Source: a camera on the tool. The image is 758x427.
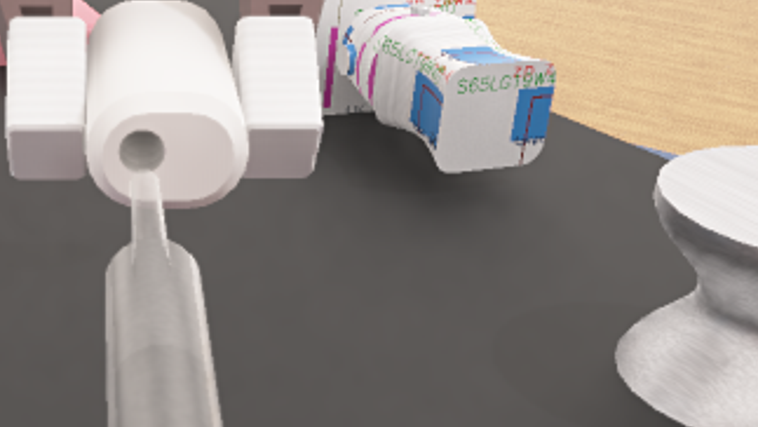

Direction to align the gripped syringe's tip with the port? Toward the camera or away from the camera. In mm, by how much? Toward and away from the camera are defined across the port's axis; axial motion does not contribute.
0.0 mm
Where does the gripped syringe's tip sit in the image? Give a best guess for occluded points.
x=144, y=182
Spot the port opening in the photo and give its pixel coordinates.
x=142, y=151
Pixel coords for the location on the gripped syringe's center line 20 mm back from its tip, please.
x=151, y=262
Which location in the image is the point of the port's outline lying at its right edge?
x=165, y=149
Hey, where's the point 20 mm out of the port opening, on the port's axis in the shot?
x=147, y=223
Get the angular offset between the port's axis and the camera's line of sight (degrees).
21°
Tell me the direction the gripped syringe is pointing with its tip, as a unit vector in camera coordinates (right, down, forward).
[-0.02, -0.54, 0.84]
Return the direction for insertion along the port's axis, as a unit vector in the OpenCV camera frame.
[-0.02, -0.54, 0.84]
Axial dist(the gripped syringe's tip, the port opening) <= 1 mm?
No
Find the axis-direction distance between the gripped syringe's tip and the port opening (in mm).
9.1 mm
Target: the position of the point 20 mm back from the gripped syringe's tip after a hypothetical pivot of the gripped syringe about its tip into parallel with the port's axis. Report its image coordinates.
x=151, y=262
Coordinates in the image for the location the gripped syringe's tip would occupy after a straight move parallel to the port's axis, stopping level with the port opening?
x=142, y=151
